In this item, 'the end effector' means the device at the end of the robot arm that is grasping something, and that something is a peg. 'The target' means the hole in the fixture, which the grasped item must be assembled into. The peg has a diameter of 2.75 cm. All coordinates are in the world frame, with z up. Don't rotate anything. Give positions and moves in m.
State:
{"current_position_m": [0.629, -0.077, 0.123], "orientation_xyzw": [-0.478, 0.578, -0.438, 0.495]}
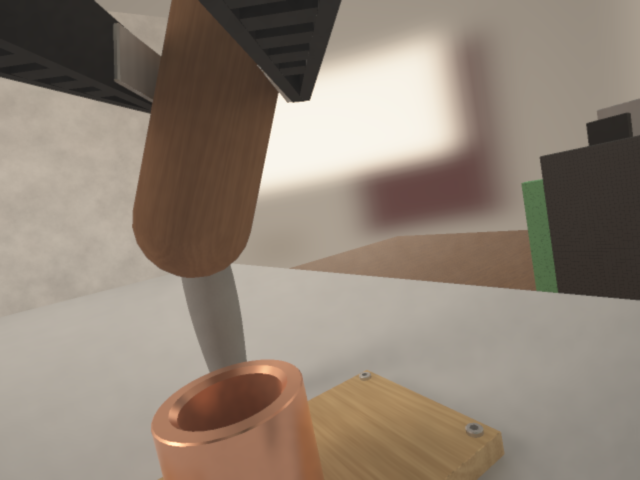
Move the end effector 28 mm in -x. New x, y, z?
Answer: [0.601, -0.077, 0.123]
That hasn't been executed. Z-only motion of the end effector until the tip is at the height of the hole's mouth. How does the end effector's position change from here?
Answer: [0.000, 0.000, -0.034]
